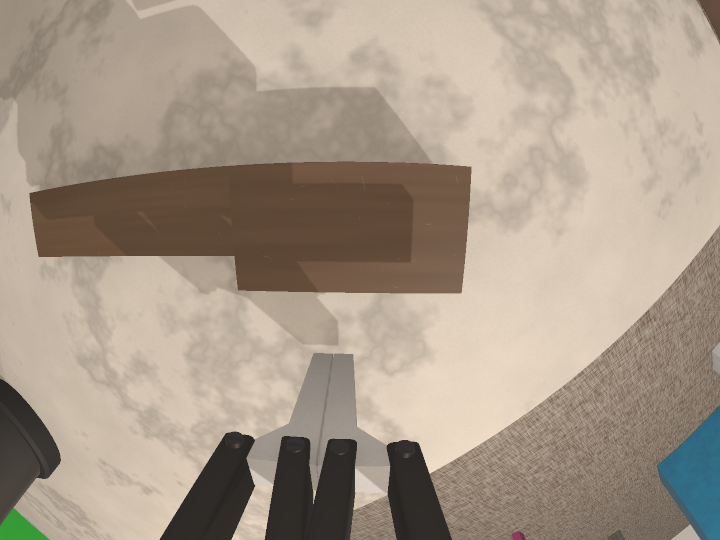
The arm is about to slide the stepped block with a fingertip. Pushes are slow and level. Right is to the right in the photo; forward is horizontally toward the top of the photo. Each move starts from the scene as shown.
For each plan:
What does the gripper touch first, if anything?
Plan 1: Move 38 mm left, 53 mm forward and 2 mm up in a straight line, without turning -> The stepped block
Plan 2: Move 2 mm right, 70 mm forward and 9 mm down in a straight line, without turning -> The stepped block
